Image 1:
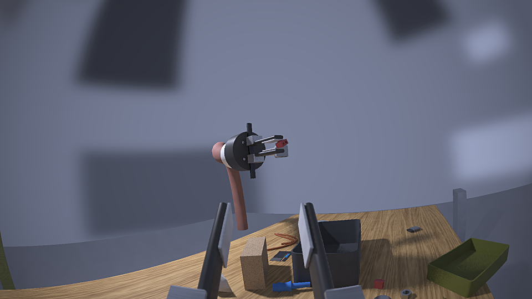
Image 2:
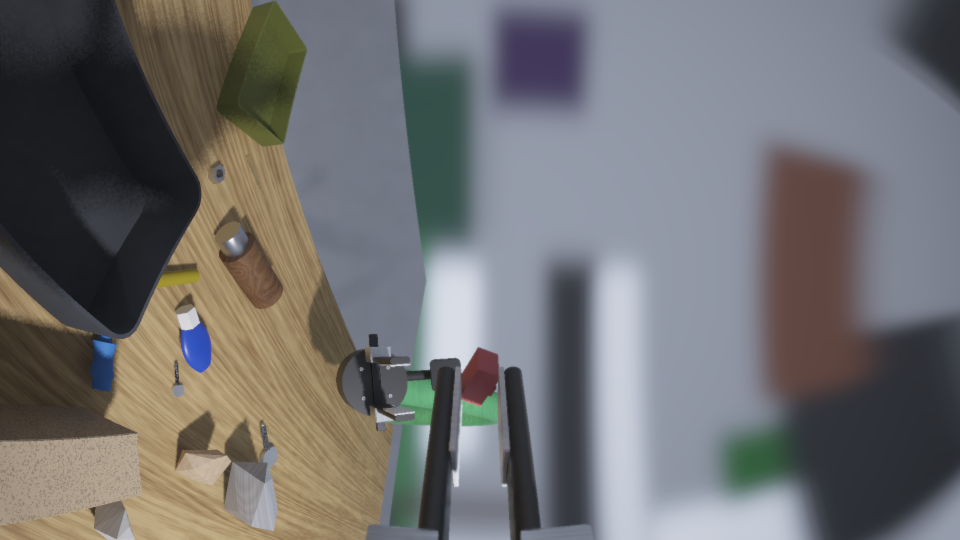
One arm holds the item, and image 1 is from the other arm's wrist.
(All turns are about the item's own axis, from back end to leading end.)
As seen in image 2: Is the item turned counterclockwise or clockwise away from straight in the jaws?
Clockwise
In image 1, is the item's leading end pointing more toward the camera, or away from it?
Toward
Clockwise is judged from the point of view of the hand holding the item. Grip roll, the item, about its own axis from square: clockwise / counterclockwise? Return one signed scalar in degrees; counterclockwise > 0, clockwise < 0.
-26
